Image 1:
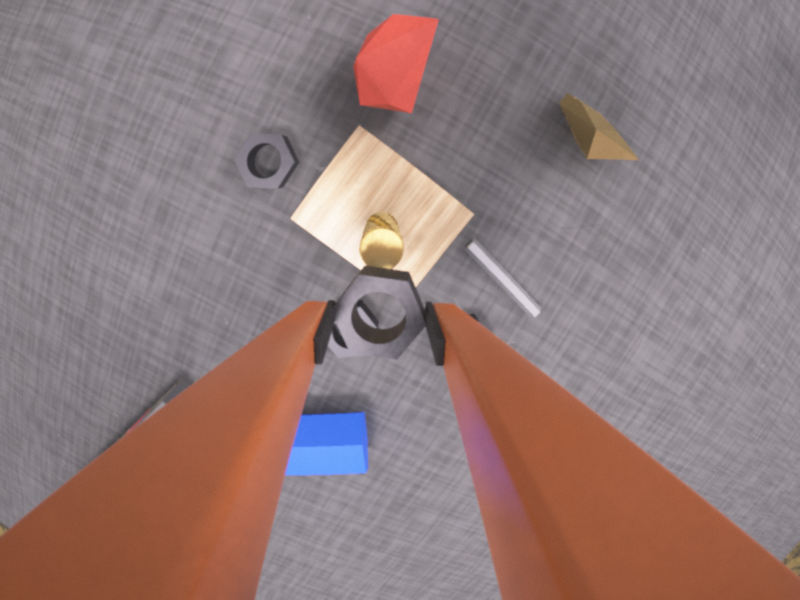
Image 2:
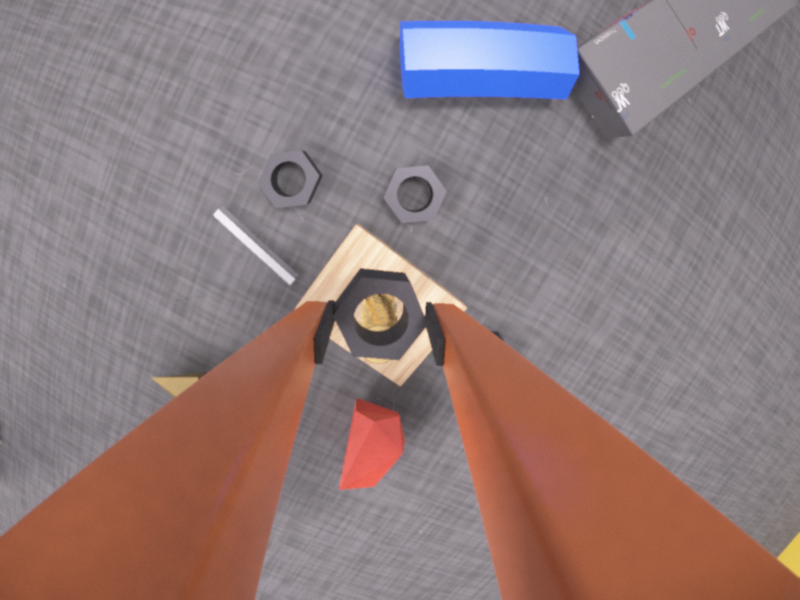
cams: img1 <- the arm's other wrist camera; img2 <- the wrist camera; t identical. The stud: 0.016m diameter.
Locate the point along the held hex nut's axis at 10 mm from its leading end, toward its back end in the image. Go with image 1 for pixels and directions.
[379, 314]

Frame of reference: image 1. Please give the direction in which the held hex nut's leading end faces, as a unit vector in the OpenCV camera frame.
[0.04, -0.29, 0.96]

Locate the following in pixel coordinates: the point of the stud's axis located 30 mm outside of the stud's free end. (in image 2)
[378, 382]

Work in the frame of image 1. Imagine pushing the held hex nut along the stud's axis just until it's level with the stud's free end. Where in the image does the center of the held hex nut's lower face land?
[382, 298]

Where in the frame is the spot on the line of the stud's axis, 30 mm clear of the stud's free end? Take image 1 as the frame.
[381, 269]

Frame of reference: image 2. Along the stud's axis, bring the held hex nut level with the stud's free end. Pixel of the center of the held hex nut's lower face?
[378, 300]

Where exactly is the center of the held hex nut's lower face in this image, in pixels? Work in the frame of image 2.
[378, 307]

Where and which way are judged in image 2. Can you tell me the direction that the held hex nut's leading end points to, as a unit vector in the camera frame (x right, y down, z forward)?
[-0.12, -0.28, 0.95]

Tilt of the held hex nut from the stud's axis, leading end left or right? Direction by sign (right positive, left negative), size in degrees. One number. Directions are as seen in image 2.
-5

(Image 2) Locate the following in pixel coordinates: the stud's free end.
[378, 345]

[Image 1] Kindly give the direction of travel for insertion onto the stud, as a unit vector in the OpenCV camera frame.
[-0.04, -0.29, 0.96]

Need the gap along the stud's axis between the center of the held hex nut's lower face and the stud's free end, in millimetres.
8.3

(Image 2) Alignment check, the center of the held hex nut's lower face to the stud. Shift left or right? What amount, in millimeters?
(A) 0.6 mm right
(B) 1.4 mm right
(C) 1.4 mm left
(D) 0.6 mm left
A

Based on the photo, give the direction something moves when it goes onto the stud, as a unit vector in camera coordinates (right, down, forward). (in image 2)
[-0.04, -0.28, 0.96]

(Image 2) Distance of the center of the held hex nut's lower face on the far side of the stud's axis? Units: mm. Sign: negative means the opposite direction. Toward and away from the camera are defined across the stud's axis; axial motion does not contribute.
-17.2

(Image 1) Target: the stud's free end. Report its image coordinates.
[381, 250]

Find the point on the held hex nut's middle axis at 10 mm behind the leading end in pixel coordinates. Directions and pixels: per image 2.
[380, 316]

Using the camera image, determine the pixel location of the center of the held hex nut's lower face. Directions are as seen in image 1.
[382, 305]

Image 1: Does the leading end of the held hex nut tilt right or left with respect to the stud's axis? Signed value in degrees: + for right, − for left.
5
